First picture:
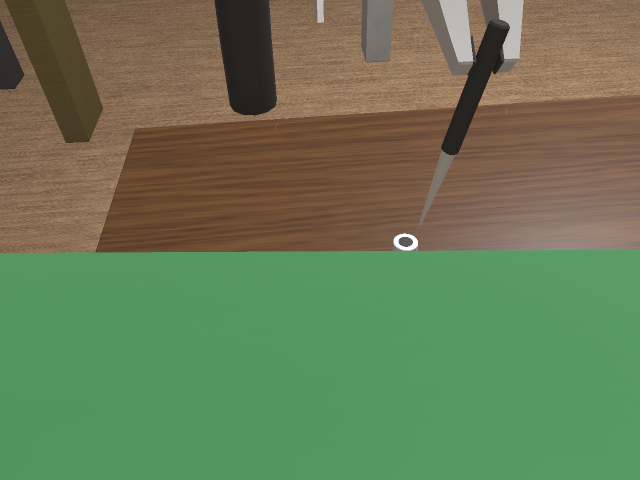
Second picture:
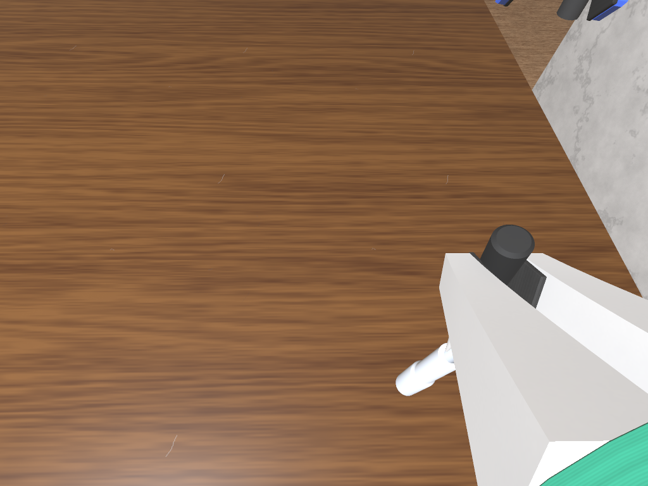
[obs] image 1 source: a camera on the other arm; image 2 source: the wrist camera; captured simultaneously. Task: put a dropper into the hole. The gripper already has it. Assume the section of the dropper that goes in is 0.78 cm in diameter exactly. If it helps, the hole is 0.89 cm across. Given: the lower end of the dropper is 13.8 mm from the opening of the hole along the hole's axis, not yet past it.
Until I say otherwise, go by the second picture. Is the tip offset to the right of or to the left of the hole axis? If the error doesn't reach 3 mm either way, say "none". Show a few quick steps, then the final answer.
Tip at x=446, y=350, hole at x=451, y=355
Gap along the axis ≈ 13.8 mm
Pushed straight in, it lands at x=438, y=355
Its miss has a component of 12.7 px to the left
Scale that way ≈ 1.67 px/mm
Offset = 12.7 / 1.67 = 7.6 mm
=> Left

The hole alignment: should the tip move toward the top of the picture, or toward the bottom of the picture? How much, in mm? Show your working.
Tip at x=446, y=350, hole at x=451, y=355
Gap along the axis ≈ 13.8 mm
Pushed straight in, it lands at x=438, y=355
Its miss has a component of 0.2 px toward the bottom of the picture
Scale that way ≈ 1.77 px/mm
Offset = 0.2 / 1.77 = 0.1 mm
=> 0.1 mm up

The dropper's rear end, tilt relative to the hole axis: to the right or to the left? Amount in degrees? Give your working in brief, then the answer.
Tip at x=446, y=350
50 mm back along its center line: x=462, y=324
If it were straight, that would be at x=486, y=322
The difference has a component of 23.3 px to the left
At about 2.31 px/mm, that's 23.3 / 2.31 = 10.1 mm
Its rear end leans asin(10.1 / 50) = 12° that way, so its tip points to the right
=> 12° left
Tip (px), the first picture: x=419, y=224
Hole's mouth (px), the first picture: x=405, y=241
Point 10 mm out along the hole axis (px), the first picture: x=407, y=230
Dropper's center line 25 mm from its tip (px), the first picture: x=432, y=192
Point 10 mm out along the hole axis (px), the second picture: x=457, y=351
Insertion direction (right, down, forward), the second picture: [-0.02, 0.51, 0.86]
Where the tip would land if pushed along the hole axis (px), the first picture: x=417, y=240

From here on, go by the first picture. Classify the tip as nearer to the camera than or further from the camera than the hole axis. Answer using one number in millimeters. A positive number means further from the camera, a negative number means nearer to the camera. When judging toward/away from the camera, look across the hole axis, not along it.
2.1

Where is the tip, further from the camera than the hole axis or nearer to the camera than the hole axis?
Further

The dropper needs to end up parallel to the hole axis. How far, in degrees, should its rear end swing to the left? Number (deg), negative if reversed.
11

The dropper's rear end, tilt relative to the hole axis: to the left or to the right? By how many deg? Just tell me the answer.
11° right

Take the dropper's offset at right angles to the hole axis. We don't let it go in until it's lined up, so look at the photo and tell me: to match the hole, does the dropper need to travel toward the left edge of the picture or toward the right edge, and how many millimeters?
Toward the left edge, 7.3 mm
